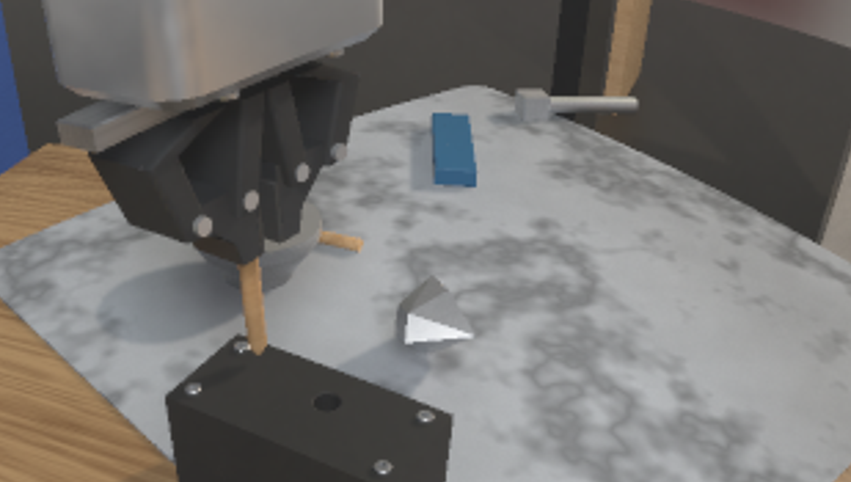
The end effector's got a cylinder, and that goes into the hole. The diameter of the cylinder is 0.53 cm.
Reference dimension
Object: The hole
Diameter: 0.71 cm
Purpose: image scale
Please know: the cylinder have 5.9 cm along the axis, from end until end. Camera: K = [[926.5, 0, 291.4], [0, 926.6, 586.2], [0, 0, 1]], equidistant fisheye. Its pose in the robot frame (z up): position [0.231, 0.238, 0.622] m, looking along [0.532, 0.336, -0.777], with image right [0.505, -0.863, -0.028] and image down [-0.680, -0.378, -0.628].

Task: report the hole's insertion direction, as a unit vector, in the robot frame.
[0.00, 0.00, -1.00]

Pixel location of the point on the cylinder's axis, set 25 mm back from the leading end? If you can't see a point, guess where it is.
[249, 274]

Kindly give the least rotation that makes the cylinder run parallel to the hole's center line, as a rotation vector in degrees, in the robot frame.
[3, 0, 0]

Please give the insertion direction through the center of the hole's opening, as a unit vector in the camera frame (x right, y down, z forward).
[0.03, 0.63, 0.78]

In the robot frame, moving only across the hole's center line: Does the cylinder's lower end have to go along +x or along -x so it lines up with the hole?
-x

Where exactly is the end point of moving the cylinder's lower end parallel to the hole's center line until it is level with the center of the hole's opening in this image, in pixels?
[259, 360]

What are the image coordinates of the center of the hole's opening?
[327, 401]

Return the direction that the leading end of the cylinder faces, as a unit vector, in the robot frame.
[0.00, -0.04, -1.00]

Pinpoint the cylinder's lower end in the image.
[258, 352]

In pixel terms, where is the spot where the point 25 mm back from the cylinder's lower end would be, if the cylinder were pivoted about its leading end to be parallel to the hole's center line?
[253, 275]

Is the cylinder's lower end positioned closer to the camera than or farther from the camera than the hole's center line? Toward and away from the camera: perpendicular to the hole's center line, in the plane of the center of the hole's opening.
farther

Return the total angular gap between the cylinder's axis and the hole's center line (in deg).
2.6°
